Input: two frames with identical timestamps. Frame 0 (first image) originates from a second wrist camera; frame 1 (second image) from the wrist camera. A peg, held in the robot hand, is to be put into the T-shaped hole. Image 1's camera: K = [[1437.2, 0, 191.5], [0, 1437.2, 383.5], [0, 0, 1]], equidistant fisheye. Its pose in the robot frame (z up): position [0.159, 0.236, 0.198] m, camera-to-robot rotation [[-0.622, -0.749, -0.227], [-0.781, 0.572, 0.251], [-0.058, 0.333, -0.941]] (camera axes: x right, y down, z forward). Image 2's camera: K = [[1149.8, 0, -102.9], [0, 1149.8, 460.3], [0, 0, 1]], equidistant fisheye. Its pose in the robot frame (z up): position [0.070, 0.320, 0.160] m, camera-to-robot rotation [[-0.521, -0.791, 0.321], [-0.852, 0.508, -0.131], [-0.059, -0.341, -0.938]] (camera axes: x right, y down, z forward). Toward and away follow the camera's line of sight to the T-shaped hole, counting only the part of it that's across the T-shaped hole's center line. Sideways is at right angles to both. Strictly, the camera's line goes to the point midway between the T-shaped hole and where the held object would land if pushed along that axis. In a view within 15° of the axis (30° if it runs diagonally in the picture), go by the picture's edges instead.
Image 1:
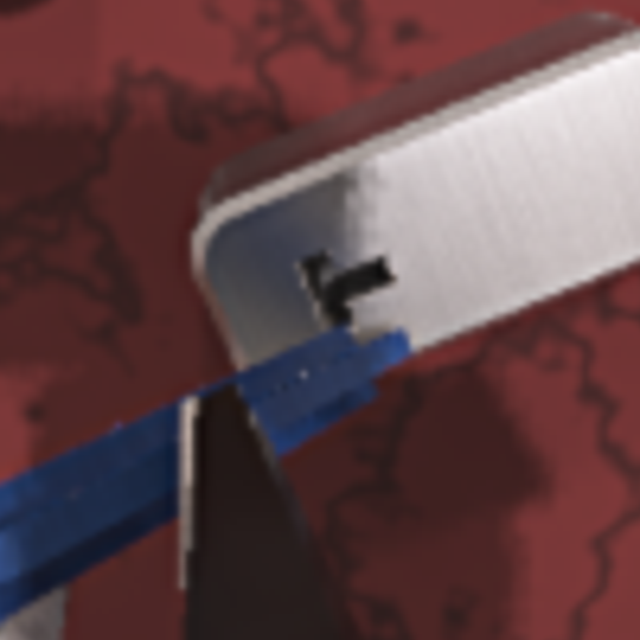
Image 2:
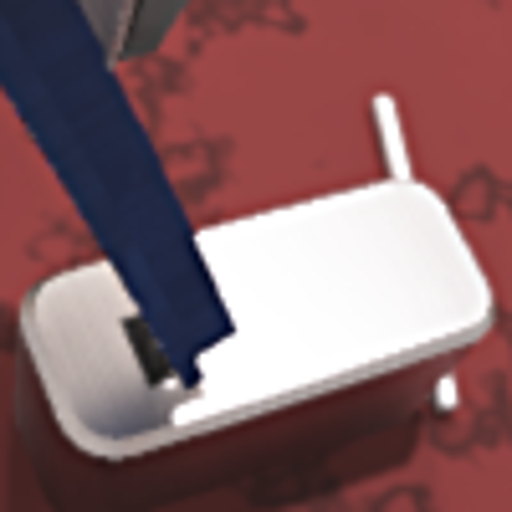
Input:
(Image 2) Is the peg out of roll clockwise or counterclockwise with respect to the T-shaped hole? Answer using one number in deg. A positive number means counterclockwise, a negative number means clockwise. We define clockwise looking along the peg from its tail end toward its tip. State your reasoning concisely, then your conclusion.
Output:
Across its tip, its midline runs from (169, 364) to (235, 323)
Matched to the T-shaped hole, that would run from (168, 361) to (237, 326)
So it's rolled about 5° counterclockwise
=> +5

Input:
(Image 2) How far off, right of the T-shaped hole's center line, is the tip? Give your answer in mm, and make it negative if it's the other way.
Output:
+4.1

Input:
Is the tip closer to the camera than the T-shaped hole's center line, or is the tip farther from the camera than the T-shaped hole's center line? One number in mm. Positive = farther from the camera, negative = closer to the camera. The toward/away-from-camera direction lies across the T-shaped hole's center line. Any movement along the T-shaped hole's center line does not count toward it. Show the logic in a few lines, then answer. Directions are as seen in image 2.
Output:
Image 2: tip at (202, 343), T-shaped hole at (170, 340)
Image 1: tip at (375, 354), T-shaped hole at (351, 285)
Let g be the gap along the axis, d the offset away from image 2's camera, and s the offset to the right in image 2
s ≈ 4.1 mm
In image 2 it looks 1.1 mm out along the axis: 0.46 g + 0.89 d - 0.02 s = 1.1
In image 1 it looks 8.9 mm out along the axis: 0.27 g - 0.84 d + 0.47 s = 8.9
Solving: g = 11.5 mm, d = -4.6 mm
=> -4.6

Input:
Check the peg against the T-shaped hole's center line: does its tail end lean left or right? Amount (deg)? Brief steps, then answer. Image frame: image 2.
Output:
Tip at (202, 343)
50 mm back along its center line: (58, 80)
If it were straight, that would be at (297, 105)
The difference has a component of 236.3 px left
At about 10.83 px/mm, that's 236.3 / 10.83 = 21.8 mm
Its tail end leans asin(21.8 / 50) = 26° that way, so its tip points right
=> left, 26 deg
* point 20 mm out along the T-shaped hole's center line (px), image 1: (359, 331)
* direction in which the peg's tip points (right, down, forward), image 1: [0.49, -0.22, 0.85]
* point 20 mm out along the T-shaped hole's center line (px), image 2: (195, 270)
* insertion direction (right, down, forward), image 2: [0.06, 0.34, 0.94]
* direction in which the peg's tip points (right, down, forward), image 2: [0.47, 0.42, 0.77]
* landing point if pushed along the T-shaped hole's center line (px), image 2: (187, 379)
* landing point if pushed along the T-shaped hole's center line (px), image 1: (369, 327)

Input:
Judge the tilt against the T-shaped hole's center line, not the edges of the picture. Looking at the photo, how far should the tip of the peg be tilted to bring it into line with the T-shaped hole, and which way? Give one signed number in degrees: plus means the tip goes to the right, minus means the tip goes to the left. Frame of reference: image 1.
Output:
-24°

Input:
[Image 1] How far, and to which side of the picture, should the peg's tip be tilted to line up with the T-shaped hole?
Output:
24° to the left

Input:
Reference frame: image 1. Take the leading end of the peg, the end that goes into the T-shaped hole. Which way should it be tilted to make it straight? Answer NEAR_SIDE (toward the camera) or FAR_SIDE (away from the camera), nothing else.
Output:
NEAR_SIDE
